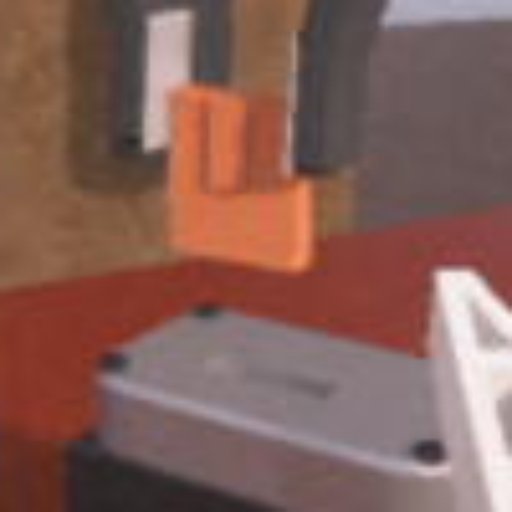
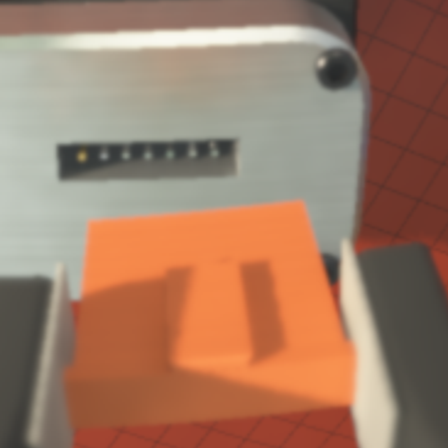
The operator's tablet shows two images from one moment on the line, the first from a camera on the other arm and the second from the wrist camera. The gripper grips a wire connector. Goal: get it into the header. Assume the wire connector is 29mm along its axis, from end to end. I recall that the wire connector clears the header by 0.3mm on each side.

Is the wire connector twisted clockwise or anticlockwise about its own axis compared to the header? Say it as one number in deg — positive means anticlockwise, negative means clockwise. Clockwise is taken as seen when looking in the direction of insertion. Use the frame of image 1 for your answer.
4
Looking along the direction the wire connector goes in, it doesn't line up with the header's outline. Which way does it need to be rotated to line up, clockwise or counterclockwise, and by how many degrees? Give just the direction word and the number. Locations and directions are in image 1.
clockwise 4
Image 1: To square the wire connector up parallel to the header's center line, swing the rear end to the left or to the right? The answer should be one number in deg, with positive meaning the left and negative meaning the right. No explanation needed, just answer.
-1
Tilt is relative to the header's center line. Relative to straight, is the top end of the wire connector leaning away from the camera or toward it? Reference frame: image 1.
It leans 2 degrees toward the camera.
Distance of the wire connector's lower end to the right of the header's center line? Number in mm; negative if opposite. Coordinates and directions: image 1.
-6.2
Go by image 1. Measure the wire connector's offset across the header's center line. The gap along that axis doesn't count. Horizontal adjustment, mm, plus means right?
6.2 mm
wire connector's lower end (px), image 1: (238, 257)
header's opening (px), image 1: (269, 376)
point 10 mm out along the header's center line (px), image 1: (271, 322)
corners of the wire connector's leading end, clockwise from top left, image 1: (170, 250), (185, 241), (308, 263), (295, 273)
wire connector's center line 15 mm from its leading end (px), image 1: (239, 173)
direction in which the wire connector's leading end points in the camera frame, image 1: [0.00, 0.97, 0.26]
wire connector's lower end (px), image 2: (197, 231)
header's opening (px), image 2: (148, 160)
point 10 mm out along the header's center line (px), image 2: (148, 199)
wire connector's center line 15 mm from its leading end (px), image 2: (204, 308)
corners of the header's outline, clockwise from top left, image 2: (55, 143), (240, 137), (239, 176), (58, 181)
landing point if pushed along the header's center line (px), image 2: (189, 141)
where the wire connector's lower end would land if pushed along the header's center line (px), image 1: (234, 373)
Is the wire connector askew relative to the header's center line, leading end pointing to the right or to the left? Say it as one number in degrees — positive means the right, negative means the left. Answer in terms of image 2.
-1
